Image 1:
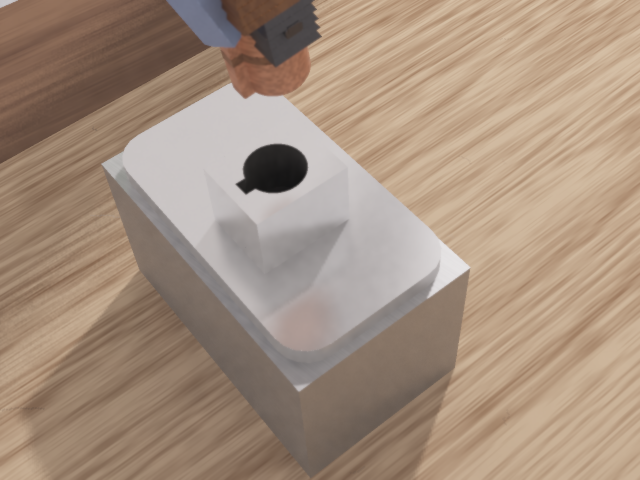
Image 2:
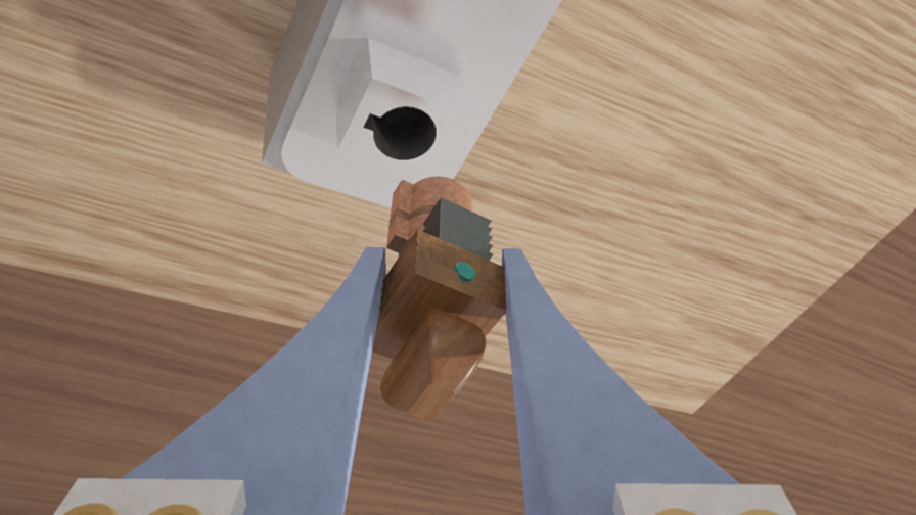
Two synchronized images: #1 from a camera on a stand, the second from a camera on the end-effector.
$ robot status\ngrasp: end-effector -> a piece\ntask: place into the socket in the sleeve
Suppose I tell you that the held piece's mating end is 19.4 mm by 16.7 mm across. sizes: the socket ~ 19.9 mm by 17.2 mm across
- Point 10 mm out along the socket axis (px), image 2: (408, 155)
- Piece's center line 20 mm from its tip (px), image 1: (261, 11)
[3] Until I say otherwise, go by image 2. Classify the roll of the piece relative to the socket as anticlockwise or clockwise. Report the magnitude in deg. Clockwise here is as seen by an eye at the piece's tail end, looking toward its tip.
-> Clockwise, 2°
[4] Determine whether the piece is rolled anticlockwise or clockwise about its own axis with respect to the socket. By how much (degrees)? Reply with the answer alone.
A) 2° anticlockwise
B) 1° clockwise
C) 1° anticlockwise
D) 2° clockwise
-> D
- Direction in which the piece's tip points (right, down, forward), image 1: [0.14, 0.49, 0.86]
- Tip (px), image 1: (276, 70)
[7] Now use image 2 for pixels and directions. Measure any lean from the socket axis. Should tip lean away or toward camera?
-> toward
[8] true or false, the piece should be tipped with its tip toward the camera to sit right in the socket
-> true
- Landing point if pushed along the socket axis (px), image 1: (285, 154)
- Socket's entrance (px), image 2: (405, 134)
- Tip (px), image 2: (438, 203)
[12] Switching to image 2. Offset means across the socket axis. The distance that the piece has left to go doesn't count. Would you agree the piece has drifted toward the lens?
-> No
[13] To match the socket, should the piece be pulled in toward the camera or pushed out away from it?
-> Pulled in
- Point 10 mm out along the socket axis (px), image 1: (272, 142)
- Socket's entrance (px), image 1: (275, 168)
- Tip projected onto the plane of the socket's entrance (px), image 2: (425, 134)
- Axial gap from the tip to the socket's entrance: 30.0 mm
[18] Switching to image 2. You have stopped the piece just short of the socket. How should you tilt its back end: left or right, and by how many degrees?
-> Right, 8°
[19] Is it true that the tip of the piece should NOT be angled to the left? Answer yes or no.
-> no
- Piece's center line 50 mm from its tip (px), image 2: (431, 360)
